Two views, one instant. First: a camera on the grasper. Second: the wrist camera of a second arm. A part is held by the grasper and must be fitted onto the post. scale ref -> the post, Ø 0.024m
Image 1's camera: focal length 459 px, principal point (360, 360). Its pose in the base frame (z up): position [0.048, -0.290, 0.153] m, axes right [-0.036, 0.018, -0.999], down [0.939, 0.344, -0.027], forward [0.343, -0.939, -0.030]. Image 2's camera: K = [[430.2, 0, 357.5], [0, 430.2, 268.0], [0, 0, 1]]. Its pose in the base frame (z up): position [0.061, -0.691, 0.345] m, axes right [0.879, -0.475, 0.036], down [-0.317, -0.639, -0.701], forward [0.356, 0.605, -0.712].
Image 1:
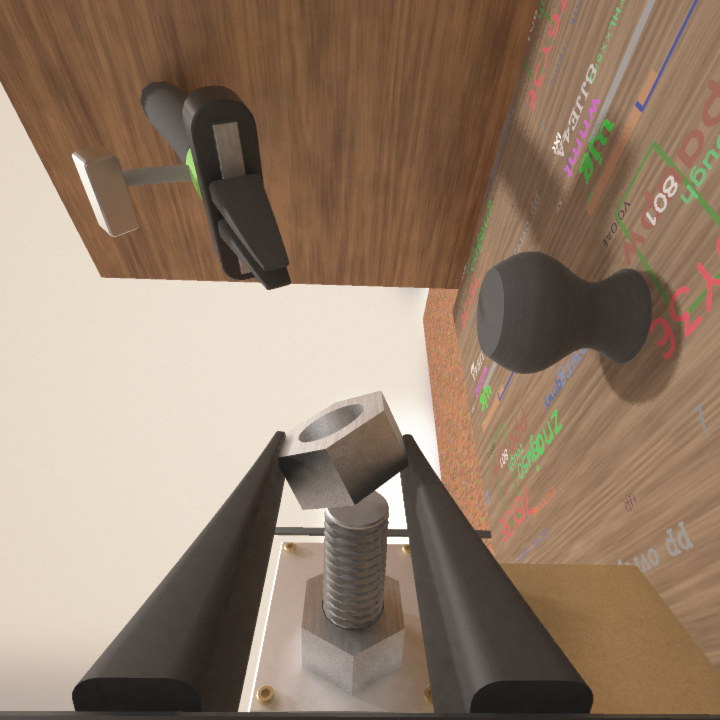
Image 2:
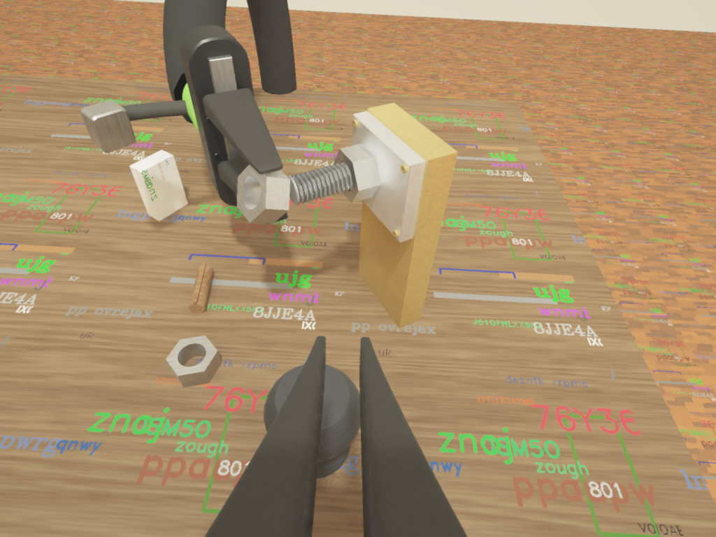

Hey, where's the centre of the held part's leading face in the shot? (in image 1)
(356, 472)
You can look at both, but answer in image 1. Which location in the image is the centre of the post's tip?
(357, 504)
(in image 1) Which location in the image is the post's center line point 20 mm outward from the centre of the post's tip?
(359, 456)
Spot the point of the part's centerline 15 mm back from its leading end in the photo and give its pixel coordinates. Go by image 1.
(337, 435)
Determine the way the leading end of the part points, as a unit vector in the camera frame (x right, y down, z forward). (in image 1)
[0.42, 0.89, 0.19]
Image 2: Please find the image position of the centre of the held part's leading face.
(274, 194)
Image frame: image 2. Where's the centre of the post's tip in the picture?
(291, 191)
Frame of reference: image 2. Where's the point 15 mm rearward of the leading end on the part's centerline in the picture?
(257, 192)
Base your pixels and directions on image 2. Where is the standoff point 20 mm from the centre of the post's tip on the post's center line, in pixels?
(267, 197)
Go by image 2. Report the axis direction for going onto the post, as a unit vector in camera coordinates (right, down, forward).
[0.88, -0.32, 0.36]
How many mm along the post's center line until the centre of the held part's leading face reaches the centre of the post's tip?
14 mm
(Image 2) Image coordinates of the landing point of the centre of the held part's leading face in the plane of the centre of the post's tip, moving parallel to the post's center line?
(291, 189)
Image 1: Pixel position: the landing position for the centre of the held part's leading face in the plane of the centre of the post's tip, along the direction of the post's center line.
(355, 505)
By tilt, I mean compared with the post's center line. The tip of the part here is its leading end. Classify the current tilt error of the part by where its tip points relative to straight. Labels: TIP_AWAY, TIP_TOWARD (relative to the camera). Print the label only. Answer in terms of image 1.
TIP_TOWARD
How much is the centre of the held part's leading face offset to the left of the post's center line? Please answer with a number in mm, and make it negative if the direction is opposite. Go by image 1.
+1
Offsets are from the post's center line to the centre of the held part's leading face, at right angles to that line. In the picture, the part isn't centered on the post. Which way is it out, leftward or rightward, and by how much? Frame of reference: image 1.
Leftward, 1 mm
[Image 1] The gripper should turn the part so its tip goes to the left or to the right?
So the tip goes to the left.
